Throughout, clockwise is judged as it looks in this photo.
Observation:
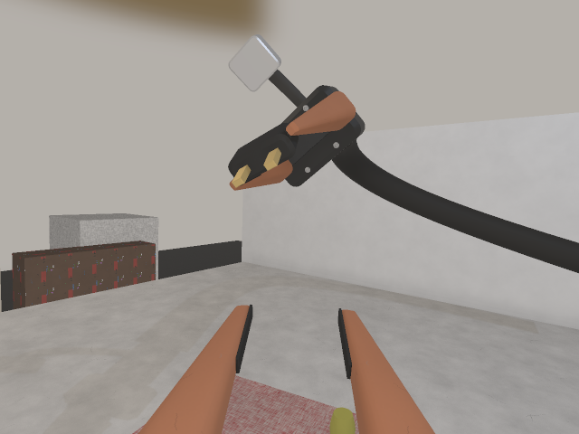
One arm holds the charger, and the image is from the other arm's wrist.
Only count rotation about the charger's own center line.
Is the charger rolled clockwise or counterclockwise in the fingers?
Clockwise

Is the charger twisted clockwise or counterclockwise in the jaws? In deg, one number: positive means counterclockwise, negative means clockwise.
-13.7
